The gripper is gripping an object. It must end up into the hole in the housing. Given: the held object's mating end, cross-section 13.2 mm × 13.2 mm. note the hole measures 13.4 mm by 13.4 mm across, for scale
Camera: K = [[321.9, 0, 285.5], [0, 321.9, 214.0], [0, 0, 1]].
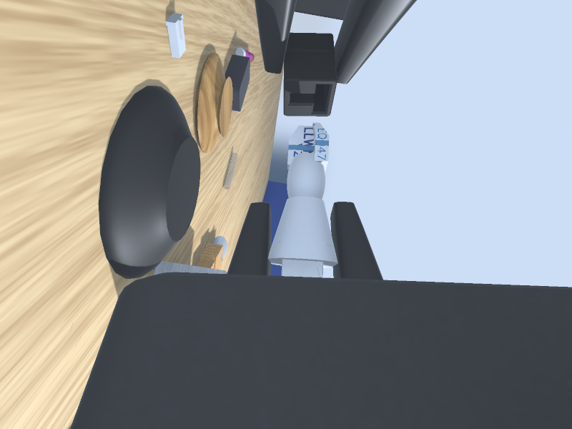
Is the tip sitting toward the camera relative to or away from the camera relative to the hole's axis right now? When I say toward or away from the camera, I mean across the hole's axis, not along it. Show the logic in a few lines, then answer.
Tip at [308, 127], hole at [308, 99]
Gap along the axis ≈ 9.8 mm
Pushed straight in, it lands at [308, 105]
Its miss has a component of 5.9 px away from the camera
Scale that way ≈ 1.99 px/mm
Offset = 5.9 / 1.99 = 3.0 mm
Final answer: Away
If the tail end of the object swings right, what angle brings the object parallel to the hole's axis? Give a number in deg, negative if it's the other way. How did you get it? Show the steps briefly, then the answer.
Tip at [308, 127]
30 mm back along its center line: [304, 210]
If it were straight, that would be at [311, 204]
The difference has a component of 7.1 px left
At about 3.1 px/mm, that's 7.1 / 3.1 = 2.3 mm
Its tail end leans asin(2.3 / 30) = 4° that way, so its tip points right
Final answer: 4
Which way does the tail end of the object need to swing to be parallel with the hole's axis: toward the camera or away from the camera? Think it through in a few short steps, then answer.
If it were straight, the object would be seen about 51° from end-on
It's seen about 62° from end-on
Its tail end leans 62 - 51 = 11° away from the camera, so its tip points toward the camera
Final answer: Toward
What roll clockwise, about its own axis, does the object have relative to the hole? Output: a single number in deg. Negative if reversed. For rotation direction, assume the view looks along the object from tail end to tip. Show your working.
Across its tip, its midline runs from [298, 127] to [319, 128]
Matched to the hole, that would run from [298, 126] to [319, 128]
So it's rolled about 2° counterclockwise
Final answer: -2
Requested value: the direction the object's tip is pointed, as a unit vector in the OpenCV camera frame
[0.06, -0.97, 0.23]
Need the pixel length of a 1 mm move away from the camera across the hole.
2.0
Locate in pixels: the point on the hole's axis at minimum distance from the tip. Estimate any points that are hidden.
[309, 121]
